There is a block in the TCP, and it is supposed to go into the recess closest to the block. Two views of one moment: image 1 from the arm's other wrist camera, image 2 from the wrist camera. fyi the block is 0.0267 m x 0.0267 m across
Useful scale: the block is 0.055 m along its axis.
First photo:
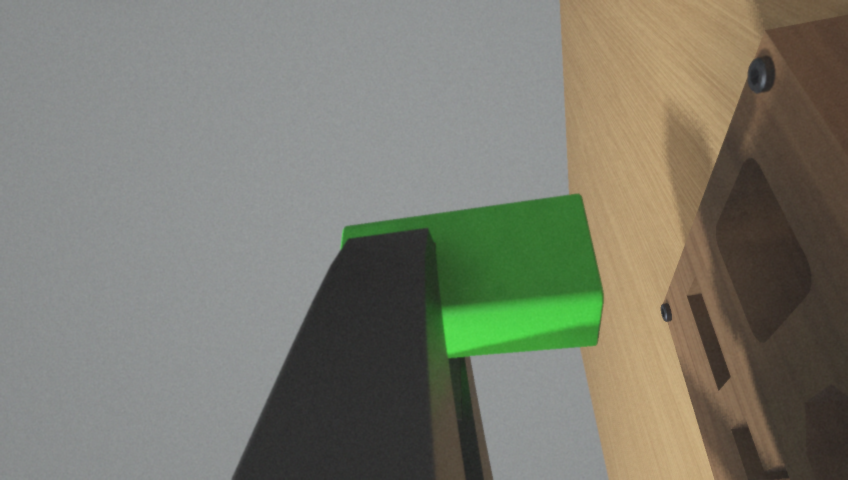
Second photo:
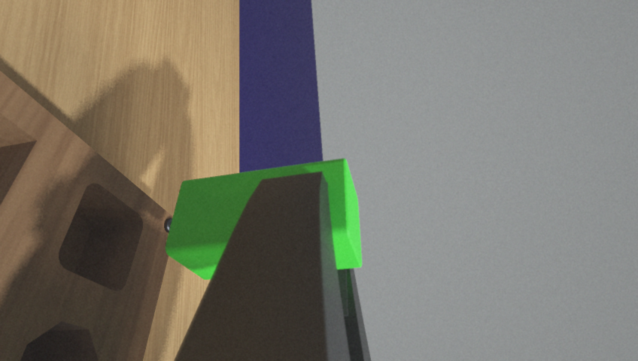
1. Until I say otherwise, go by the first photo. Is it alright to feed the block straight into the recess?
Yes. It's lined up and straight, so guide it straight in.
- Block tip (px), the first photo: [589, 271]
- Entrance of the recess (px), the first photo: [754, 252]
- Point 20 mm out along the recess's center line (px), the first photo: [654, 263]
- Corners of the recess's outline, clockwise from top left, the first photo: [750, 147], [819, 282], [759, 349], [712, 233]
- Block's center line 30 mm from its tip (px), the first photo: [457, 285]
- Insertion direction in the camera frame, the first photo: [0.97, -0.13, -0.19]
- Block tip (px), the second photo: [194, 231]
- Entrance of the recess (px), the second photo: [107, 237]
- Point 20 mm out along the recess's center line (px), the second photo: [156, 232]
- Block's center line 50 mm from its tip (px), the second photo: [338, 215]
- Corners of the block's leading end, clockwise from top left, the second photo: [182, 179], [217, 215], [205, 280], [163, 251]
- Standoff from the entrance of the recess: 34 mm
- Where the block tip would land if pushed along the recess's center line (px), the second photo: [108, 240]
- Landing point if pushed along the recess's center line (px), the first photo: [757, 252]
